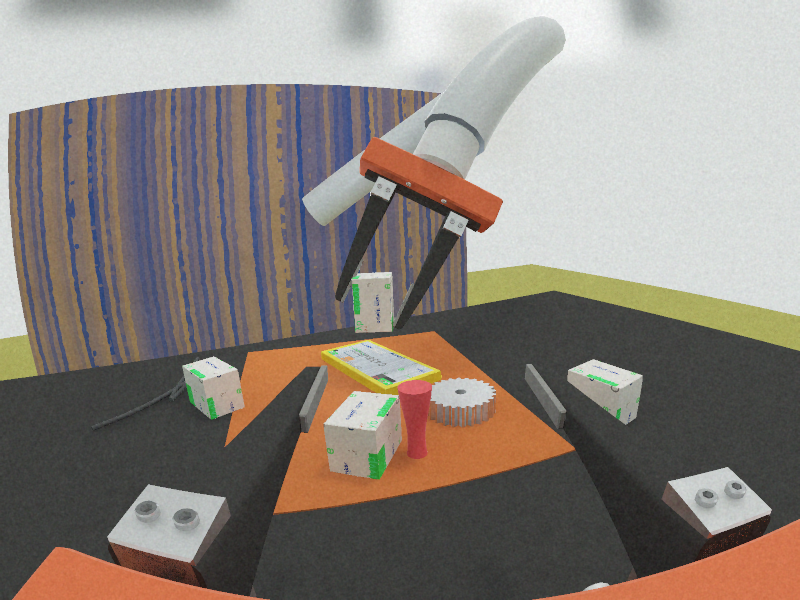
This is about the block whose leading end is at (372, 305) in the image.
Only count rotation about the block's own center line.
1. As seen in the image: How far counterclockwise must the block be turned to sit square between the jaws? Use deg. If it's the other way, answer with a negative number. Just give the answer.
-28
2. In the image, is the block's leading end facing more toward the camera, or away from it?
toward
